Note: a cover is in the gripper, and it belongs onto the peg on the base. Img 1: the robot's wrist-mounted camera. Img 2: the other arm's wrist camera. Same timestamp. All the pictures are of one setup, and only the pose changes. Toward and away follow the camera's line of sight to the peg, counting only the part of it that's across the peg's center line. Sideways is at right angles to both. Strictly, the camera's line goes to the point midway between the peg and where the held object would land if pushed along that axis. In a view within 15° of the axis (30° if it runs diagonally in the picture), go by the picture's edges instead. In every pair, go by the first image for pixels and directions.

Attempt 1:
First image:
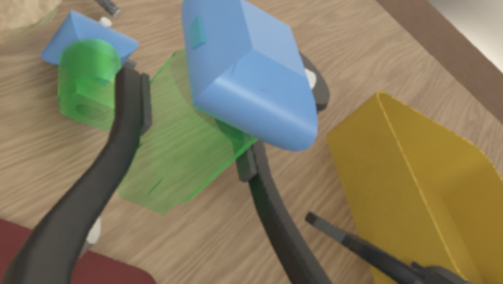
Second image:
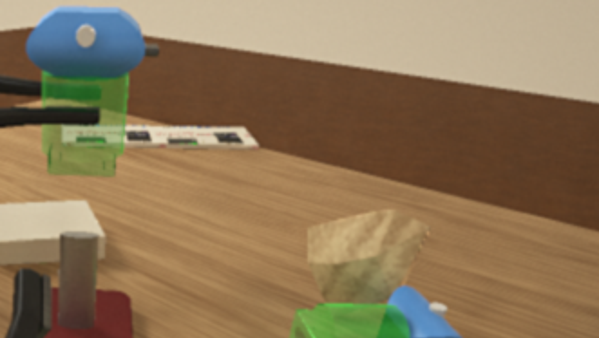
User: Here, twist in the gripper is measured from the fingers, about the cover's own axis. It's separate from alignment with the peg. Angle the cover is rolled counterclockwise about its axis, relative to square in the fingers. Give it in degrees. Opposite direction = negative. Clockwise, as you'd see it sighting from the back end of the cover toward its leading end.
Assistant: 0

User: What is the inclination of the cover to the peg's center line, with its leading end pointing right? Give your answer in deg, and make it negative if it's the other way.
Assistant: 0

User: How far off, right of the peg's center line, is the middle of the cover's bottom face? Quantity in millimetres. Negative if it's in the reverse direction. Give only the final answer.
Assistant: 0.0

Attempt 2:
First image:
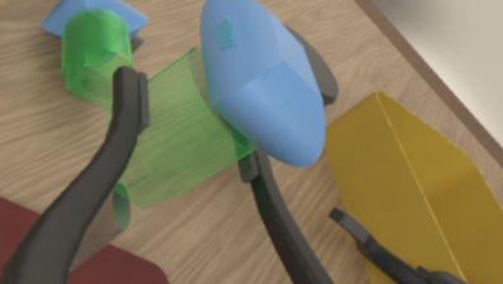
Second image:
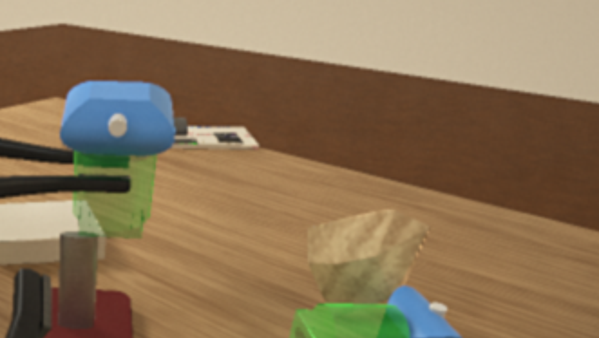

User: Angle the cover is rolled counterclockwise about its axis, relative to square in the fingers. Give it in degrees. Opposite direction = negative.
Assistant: 0

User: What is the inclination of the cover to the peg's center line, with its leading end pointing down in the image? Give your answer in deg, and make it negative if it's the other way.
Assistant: -7

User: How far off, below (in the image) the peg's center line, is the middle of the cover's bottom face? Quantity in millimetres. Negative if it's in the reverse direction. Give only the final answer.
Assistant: -8.9

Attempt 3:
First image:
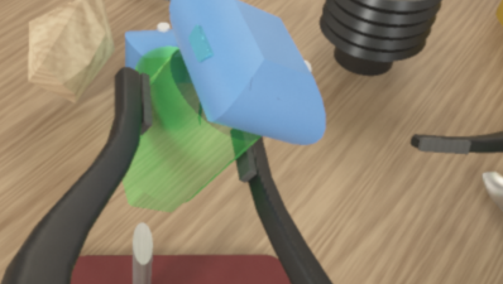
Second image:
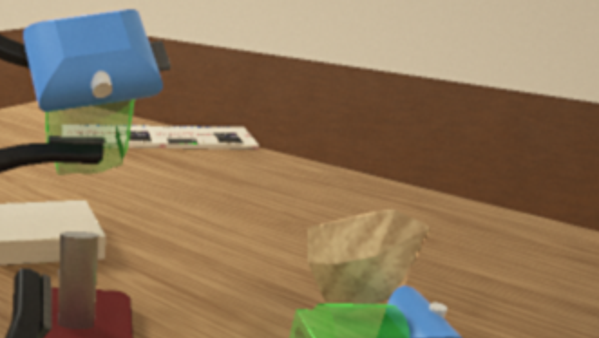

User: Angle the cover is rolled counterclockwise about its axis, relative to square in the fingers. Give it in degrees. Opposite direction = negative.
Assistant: +14

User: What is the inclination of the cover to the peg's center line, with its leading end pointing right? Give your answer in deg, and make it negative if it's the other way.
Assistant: -33

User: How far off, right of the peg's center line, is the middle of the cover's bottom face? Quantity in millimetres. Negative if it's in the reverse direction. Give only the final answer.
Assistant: -1.2

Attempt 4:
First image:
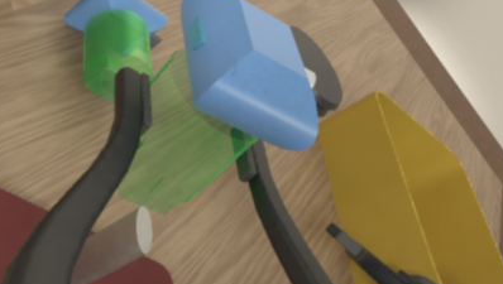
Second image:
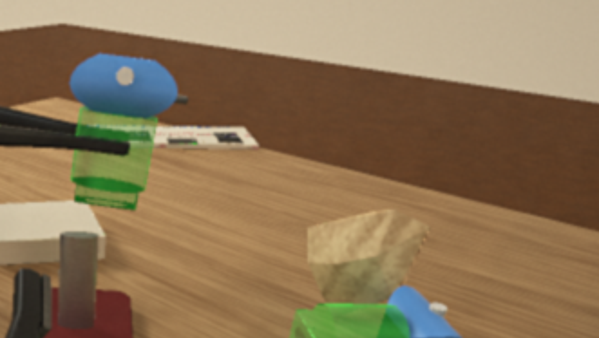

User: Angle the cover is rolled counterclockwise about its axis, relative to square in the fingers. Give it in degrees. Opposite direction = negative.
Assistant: +1

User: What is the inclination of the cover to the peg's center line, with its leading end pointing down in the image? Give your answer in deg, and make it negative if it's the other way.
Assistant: +10

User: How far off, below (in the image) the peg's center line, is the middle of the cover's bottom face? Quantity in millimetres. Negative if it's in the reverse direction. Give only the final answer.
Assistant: -15.3

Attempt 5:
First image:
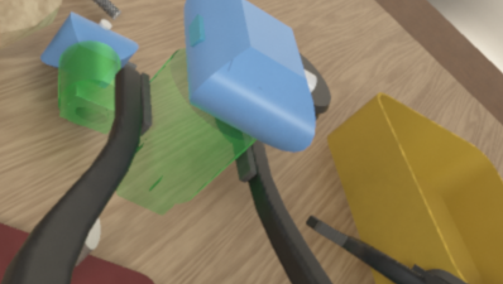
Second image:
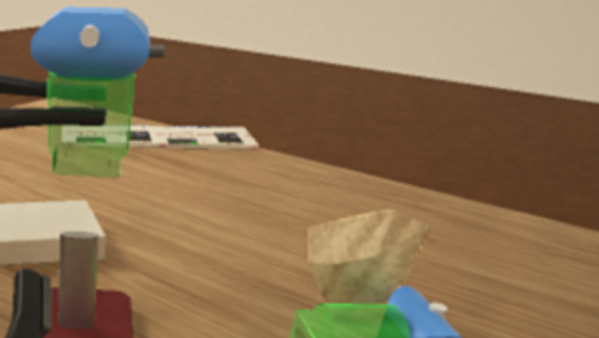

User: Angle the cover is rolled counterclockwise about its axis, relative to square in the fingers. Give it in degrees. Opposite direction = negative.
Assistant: -3

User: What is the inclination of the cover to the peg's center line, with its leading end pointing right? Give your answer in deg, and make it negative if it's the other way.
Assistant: 0
